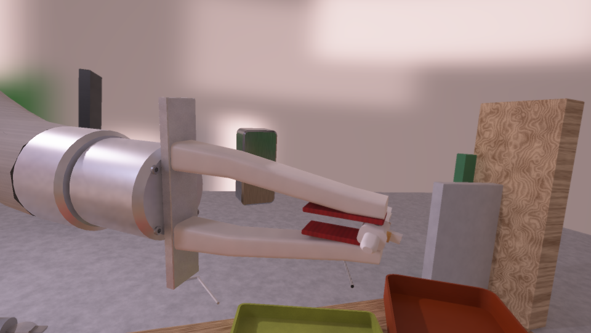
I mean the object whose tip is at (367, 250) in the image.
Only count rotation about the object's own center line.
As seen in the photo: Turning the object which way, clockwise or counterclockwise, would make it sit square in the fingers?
counterclockwise
